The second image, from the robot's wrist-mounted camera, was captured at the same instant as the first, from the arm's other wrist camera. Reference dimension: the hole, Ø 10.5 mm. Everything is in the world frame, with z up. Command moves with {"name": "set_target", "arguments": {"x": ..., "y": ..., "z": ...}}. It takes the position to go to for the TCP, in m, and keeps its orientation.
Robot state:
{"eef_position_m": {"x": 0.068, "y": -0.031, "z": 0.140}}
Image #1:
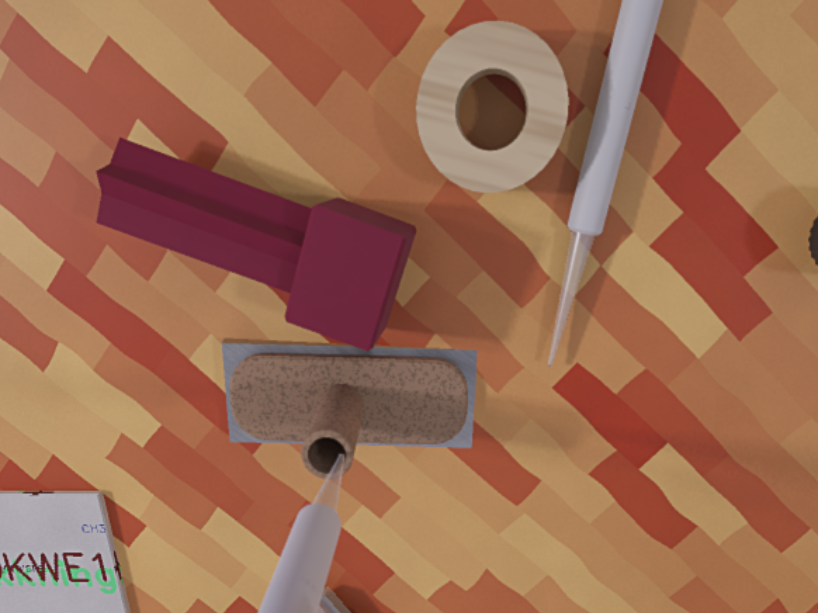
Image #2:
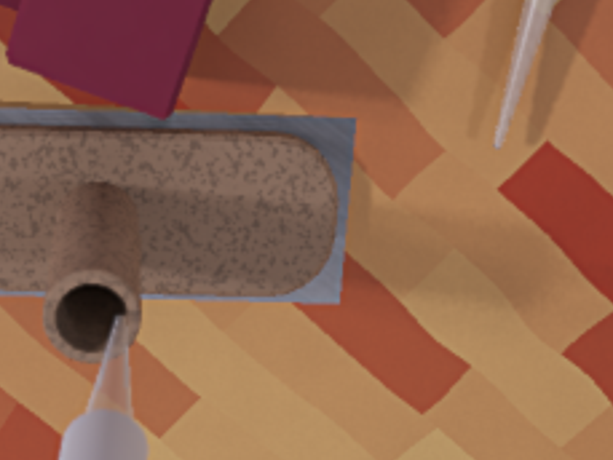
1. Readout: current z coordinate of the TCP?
0.140
